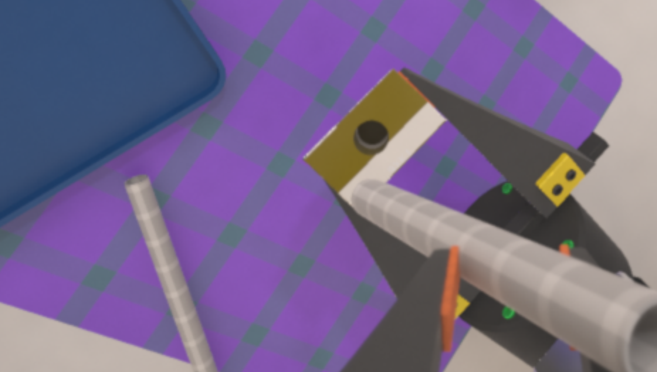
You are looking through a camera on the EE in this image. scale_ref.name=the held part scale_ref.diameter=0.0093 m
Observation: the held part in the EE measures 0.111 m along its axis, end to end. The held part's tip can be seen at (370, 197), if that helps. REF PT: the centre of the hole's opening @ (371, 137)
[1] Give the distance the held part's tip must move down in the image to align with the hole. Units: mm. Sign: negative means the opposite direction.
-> -12.6

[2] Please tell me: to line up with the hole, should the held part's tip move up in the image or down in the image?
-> Up

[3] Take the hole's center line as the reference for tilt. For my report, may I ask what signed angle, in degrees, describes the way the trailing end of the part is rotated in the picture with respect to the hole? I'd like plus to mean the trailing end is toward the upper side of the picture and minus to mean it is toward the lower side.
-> +1.6°

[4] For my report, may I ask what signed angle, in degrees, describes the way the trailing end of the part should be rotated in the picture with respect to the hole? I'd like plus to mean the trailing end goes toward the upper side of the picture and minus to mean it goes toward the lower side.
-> -1.6°
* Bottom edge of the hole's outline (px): (371, 155)
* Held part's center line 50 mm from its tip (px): (442, 233)
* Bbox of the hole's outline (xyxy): [353, 120, 388, 155]
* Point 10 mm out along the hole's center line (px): (370, 141)
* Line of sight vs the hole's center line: 5.2°

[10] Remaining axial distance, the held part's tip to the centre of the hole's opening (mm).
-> Unclear when looking along the axis: roughly 18 to 39 mm. A side view would settle it.
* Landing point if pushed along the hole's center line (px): (371, 182)
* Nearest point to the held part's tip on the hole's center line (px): (369, 146)
